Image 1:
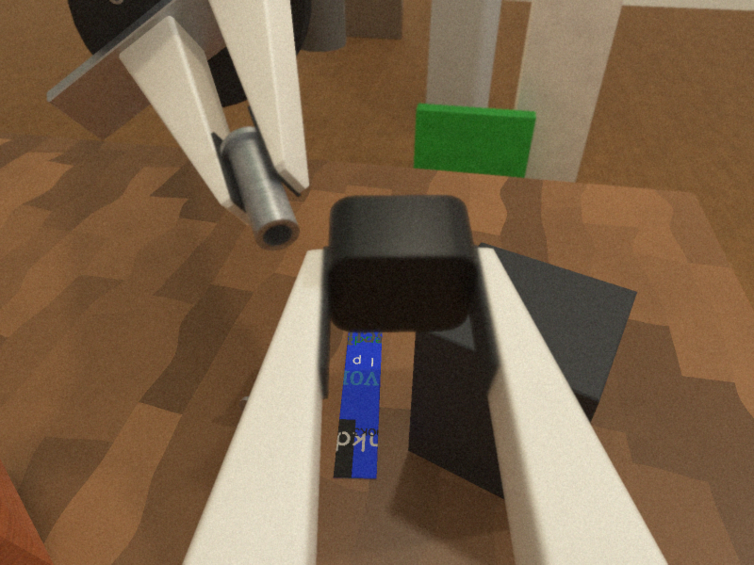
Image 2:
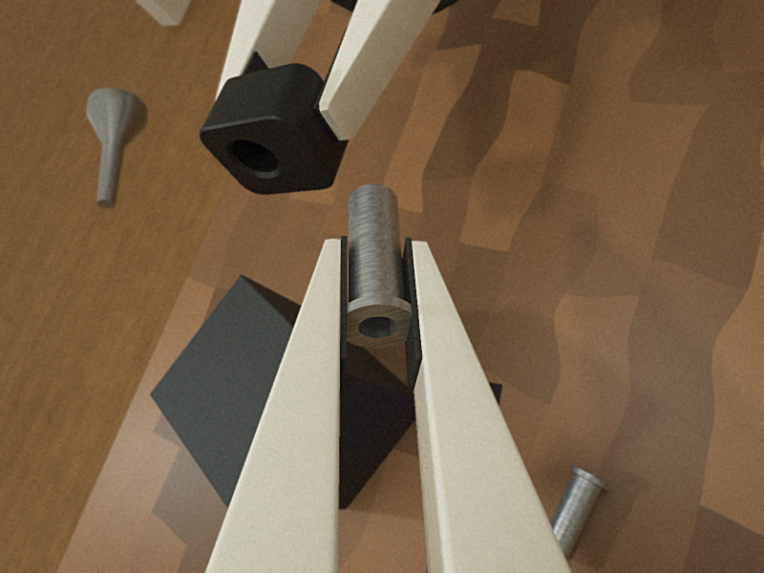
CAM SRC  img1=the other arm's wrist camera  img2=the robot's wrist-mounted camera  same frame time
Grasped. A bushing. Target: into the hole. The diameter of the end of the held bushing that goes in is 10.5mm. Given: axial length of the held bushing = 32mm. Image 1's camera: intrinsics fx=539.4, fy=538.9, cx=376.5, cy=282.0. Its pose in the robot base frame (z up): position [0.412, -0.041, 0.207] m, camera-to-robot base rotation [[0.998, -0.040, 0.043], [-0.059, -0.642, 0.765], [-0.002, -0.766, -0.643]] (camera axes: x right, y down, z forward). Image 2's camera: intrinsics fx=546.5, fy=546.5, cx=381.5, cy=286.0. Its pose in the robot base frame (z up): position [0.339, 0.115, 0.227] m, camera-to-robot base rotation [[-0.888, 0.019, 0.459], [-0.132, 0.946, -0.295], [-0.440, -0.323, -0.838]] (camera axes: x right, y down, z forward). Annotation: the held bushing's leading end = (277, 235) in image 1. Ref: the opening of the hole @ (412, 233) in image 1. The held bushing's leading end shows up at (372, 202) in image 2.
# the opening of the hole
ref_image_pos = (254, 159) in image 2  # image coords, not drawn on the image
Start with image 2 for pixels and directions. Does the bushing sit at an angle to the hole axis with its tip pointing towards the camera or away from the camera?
away
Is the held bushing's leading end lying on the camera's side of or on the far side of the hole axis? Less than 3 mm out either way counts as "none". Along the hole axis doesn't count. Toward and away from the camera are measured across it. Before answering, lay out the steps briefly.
Image 2: tip at (372, 202), hole at (254, 159)
Image 1: tip at (277, 235), hole at (412, 233)
Let g be the gap along the axis, d the offset away from image 2's camera, and s the offset to the right in image 2
s ≈ 27.8 mm
In image 2 it looks -3.0 mm out along the axis: 0.83 g + 0.55 d - 0.07 s = -3.0
In image 1 it looks 2.7 mm out along the axis: 0.72 g - 0.56 d - 0.41 s = 2.7
Solving: g = 8.3 mm, d = -14.5 mm
Answer: camera's side
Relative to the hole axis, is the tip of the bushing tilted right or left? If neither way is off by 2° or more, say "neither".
left
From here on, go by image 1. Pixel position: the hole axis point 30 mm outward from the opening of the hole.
(403, 146)
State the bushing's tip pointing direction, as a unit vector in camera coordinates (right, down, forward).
[0.35, 0.76, -0.54]
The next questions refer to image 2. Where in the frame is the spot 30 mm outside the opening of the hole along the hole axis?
(205, 268)
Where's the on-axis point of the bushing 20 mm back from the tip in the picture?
(375, 275)
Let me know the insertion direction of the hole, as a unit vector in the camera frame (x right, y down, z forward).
[0.24, -0.87, 0.44]
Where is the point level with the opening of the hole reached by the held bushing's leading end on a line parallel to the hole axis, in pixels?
(382, 172)
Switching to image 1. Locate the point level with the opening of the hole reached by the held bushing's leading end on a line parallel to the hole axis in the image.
(274, 262)
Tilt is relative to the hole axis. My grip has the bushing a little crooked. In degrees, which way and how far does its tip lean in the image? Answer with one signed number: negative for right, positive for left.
-19°
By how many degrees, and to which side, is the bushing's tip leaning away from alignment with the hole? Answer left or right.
19 degrees, right
